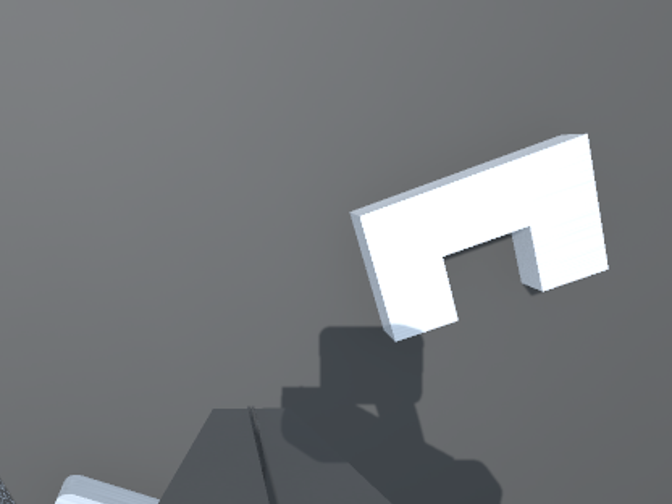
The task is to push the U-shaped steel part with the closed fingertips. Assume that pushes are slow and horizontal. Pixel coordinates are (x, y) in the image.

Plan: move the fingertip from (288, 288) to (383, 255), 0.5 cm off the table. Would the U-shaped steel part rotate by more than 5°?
No
